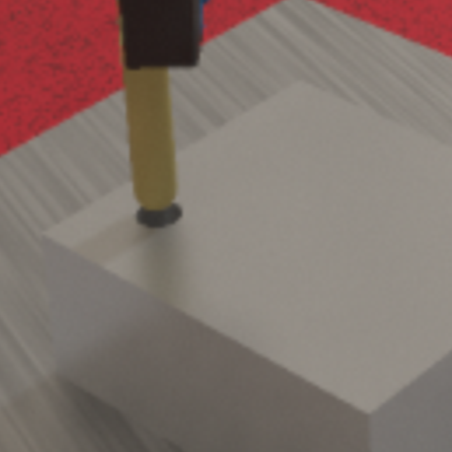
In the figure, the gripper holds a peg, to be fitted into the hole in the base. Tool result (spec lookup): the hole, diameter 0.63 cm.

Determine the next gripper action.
It's lined up and straight, so push it straight in.
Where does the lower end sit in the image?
(157, 206)
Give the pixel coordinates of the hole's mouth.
(159, 214)
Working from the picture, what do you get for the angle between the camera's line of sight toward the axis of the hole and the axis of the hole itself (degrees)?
56°
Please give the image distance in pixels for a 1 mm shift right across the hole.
7.6
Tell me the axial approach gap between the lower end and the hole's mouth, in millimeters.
1.2 mm
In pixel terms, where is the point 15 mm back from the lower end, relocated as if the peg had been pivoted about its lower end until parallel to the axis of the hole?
(149, 109)
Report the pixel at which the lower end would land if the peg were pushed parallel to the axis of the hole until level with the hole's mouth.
(157, 214)
